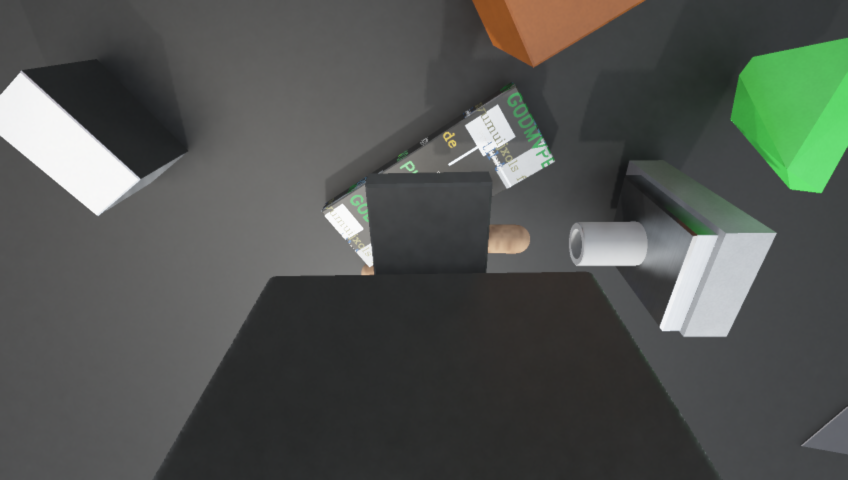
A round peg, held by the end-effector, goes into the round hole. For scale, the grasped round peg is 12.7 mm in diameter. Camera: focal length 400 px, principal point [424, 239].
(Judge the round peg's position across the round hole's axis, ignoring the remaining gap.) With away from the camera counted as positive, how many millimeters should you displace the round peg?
7.2 mm

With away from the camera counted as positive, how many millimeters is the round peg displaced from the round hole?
-7.2 mm

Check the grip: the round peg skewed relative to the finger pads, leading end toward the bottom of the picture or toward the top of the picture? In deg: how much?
1 deg down

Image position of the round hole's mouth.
[576, 243]

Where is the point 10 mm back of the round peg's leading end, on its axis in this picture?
[506, 238]

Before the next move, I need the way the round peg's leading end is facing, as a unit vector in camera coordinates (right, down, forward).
[1.00, 0.01, -0.02]

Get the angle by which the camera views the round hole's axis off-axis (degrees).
70

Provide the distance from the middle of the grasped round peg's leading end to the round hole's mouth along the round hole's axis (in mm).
23.1

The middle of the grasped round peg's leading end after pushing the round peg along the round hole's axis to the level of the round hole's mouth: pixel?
[582, 238]

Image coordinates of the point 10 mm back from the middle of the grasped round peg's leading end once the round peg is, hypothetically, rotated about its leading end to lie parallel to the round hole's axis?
[506, 239]

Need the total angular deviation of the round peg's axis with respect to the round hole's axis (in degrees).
1
